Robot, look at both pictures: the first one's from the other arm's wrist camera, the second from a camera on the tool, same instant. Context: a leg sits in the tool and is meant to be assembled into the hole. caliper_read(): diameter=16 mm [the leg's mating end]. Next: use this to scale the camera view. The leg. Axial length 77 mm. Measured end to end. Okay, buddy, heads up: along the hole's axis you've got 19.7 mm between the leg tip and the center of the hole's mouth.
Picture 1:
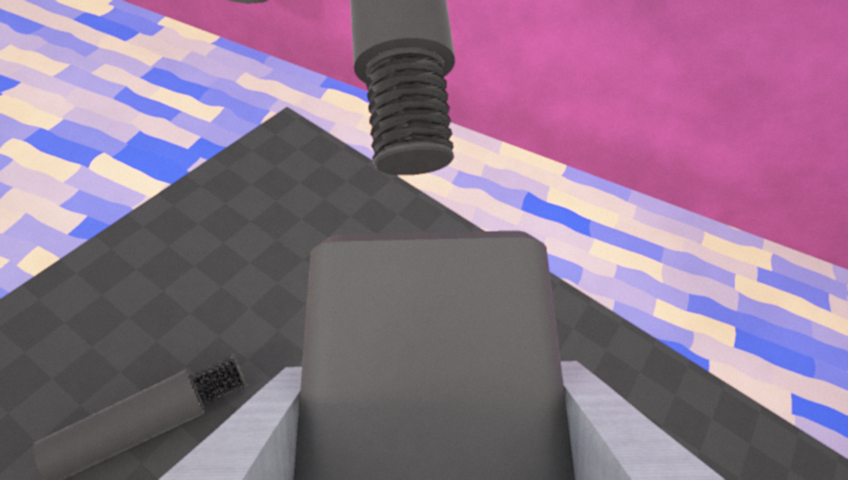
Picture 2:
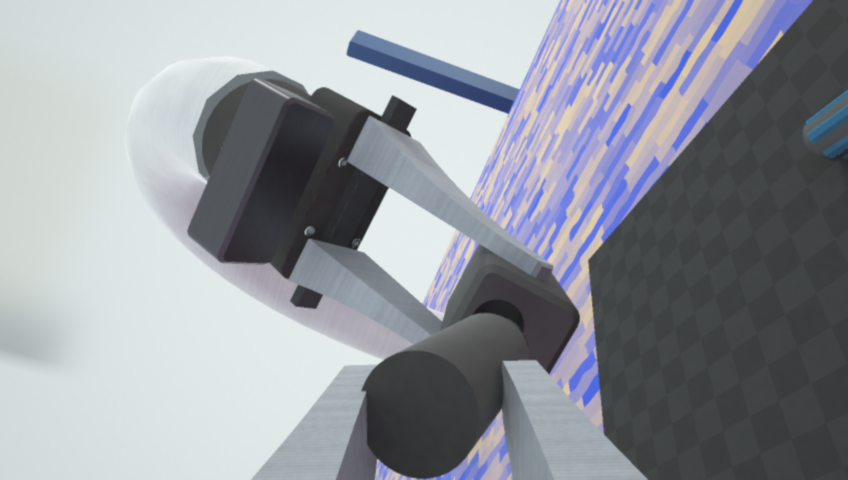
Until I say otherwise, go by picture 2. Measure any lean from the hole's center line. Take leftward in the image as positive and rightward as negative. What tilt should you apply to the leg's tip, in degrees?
9°
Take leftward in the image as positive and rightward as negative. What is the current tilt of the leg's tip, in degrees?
-9°
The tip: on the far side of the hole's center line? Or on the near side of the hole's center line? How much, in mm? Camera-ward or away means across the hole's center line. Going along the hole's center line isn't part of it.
0 mm
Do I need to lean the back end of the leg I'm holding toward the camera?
No.
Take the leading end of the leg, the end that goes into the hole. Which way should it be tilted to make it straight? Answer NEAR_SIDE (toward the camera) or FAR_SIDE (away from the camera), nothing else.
NEAR_SIDE
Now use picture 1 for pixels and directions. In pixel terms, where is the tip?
(414, 163)
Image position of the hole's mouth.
(415, 259)
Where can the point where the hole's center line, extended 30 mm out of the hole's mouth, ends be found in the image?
(413, 119)
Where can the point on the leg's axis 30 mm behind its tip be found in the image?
(400, 21)
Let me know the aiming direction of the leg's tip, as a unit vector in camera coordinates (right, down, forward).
[0.10, 0.98, -0.20]
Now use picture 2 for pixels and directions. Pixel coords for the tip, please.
(498, 345)
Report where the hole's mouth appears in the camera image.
(497, 325)
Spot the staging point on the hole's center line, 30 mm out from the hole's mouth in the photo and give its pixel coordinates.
(500, 358)
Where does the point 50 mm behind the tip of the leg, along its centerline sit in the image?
(459, 378)
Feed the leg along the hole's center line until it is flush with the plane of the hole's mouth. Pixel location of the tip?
(496, 325)
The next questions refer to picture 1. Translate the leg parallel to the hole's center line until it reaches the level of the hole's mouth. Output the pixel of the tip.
(415, 259)
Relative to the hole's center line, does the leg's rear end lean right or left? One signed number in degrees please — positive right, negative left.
-5
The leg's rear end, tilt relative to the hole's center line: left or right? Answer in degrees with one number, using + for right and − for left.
-5
